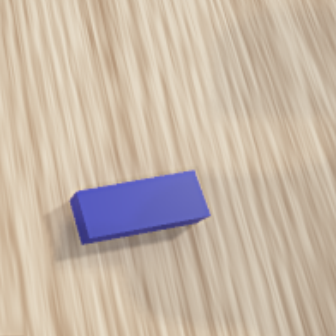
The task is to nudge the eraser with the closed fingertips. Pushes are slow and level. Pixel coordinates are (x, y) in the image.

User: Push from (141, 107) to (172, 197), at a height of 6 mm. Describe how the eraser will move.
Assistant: It slides, and turns clockwise by about 30° (seen from above).

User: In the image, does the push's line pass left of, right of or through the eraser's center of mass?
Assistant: Right of it

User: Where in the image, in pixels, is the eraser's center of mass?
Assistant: (137, 207)

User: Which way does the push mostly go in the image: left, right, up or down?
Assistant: down
